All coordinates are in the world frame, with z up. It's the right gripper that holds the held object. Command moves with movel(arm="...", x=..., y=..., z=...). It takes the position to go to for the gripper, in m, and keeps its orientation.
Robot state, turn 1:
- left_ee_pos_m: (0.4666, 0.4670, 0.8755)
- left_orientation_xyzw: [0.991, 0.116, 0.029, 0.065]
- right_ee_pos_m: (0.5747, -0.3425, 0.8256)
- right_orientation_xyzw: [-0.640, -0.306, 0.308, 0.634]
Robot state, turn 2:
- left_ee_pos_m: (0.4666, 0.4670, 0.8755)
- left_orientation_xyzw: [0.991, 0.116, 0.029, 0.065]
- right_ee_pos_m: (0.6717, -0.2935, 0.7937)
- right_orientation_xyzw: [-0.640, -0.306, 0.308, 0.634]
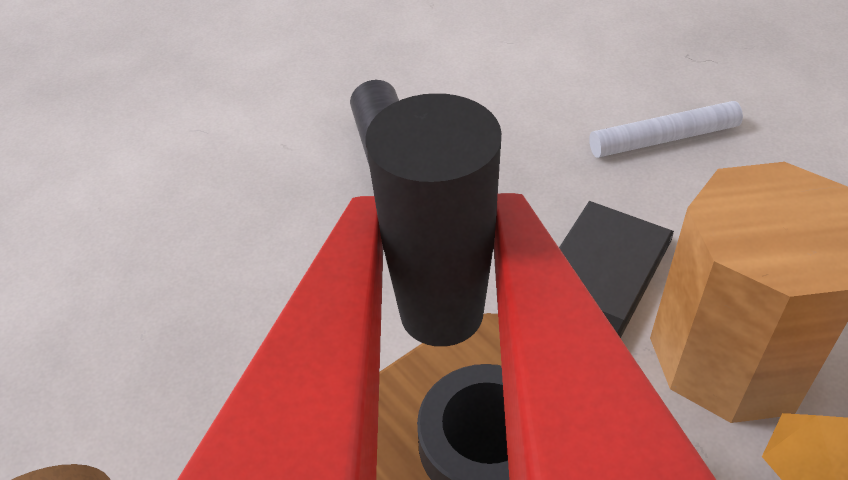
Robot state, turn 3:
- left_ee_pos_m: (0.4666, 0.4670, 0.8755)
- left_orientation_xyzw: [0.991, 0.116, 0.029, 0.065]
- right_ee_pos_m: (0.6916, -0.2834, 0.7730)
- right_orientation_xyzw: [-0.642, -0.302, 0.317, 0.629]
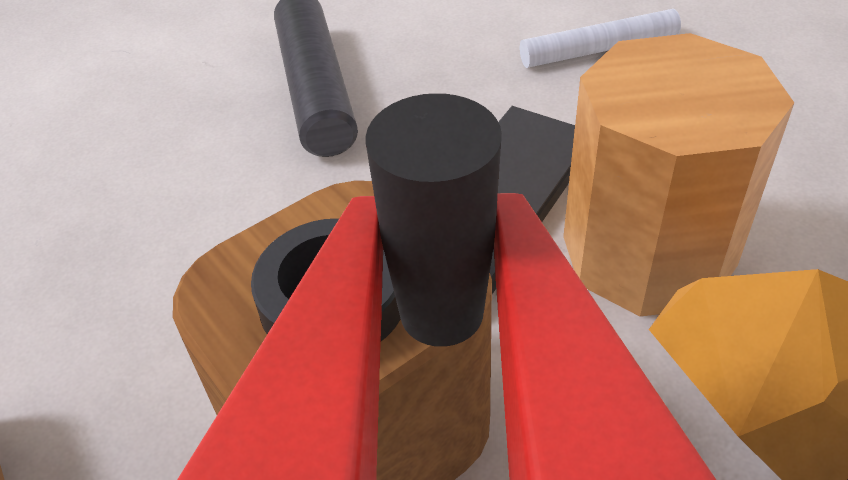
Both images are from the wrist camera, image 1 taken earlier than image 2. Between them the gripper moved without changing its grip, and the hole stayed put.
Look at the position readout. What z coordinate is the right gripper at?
0.7730
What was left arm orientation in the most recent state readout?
[0.991, 0.116, 0.029, 0.065]
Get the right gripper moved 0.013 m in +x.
movel(arm="right", x=0.7046, y=-0.2834, z=0.7730)
